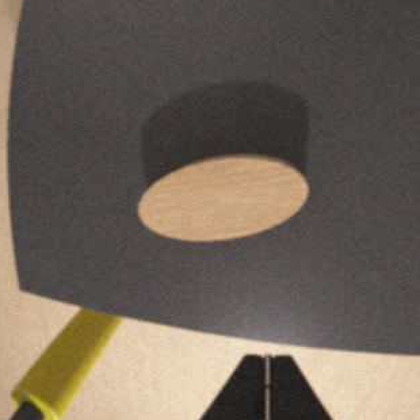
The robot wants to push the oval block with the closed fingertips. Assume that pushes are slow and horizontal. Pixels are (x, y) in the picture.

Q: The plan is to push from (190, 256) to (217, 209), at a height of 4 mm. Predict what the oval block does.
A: It slides along with almost no turn.
